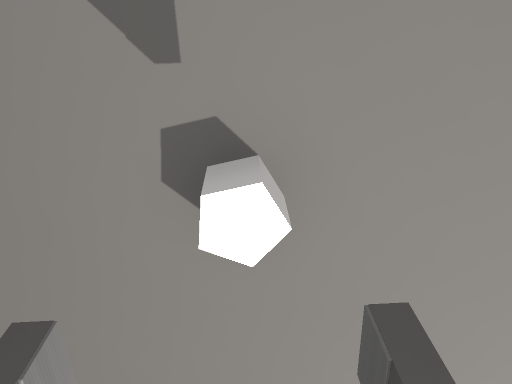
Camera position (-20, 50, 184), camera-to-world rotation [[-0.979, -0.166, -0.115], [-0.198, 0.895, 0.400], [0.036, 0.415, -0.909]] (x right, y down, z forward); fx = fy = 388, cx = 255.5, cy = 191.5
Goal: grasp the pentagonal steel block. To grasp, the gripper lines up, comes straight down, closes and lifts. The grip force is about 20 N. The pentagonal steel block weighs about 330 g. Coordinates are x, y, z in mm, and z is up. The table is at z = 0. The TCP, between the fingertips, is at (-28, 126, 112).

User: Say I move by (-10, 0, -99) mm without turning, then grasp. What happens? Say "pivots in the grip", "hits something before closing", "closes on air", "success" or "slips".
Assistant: success

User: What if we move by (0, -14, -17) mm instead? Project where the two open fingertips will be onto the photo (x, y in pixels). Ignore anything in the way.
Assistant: (94, 268) and (358, 255)

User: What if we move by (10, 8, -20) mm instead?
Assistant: (60, 318) and (302, 305)

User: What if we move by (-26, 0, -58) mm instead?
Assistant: (196, 245) and (380, 236)
